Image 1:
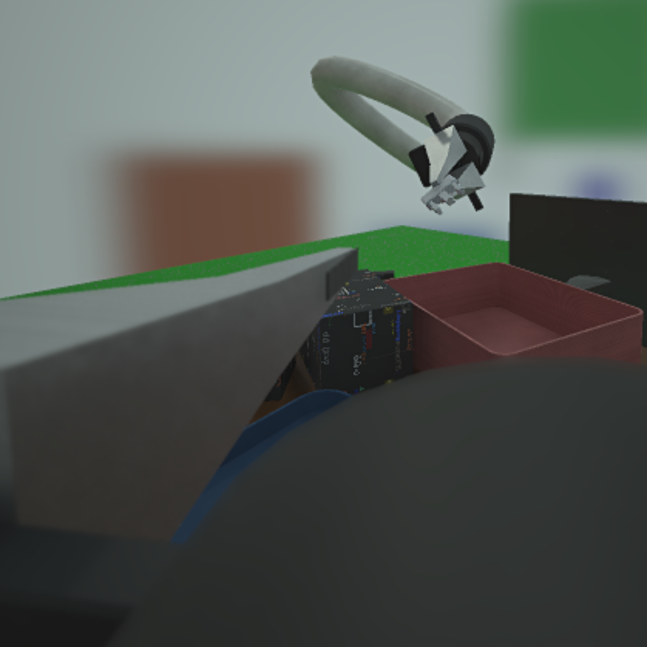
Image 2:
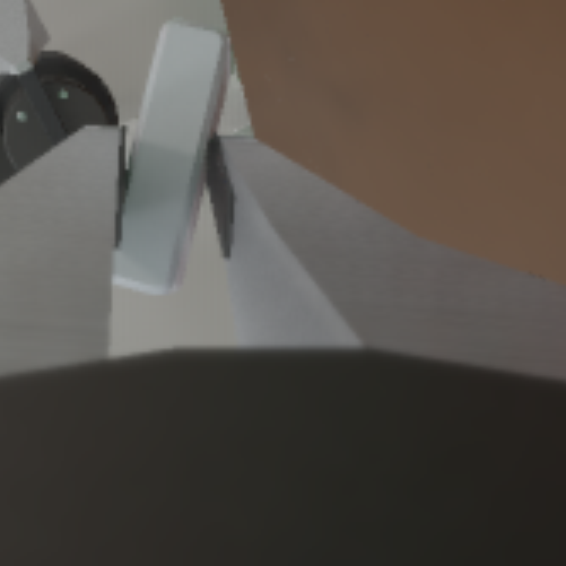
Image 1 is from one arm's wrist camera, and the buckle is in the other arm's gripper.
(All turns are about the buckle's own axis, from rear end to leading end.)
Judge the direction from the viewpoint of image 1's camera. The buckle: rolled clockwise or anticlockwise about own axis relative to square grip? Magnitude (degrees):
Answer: anticlockwise, 11°
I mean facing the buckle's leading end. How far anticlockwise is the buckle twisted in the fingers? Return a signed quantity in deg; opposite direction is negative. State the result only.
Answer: 11
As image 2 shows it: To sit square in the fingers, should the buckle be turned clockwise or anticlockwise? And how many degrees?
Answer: anticlockwise, 11°
